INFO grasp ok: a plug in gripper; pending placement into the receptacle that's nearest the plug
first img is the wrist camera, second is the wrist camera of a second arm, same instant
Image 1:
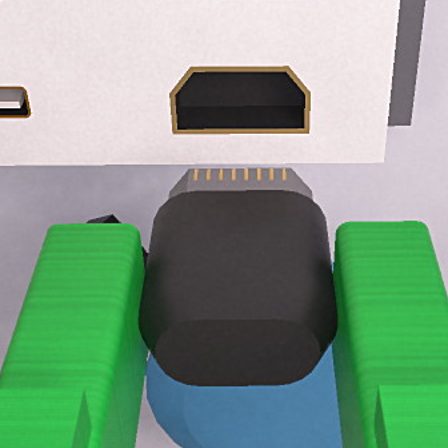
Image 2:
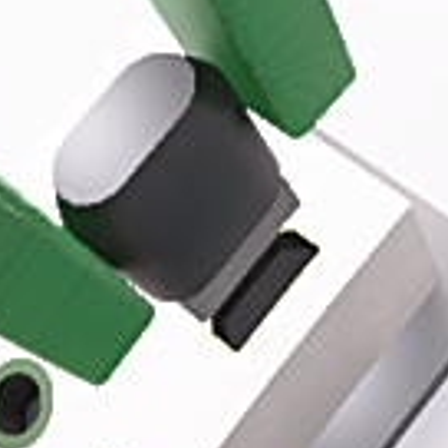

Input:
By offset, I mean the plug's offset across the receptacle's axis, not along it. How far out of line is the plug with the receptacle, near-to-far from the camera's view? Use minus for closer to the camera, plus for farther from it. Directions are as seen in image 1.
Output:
+4.8 mm
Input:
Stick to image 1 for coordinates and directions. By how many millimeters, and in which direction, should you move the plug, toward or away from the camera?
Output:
4.8 mm toward the camera
